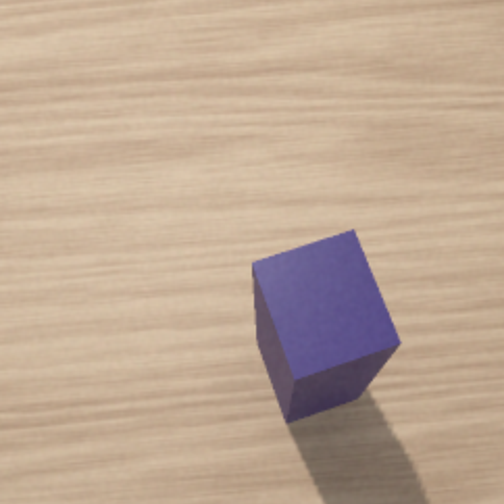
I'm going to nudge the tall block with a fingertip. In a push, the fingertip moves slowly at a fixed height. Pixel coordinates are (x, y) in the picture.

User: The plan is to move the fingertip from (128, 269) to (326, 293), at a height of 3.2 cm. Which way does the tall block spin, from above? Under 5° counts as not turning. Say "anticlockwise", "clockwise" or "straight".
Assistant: clockwise

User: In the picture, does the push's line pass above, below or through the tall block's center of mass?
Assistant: Above it

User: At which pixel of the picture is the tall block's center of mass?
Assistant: (314, 343)

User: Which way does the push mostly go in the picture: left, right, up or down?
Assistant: right
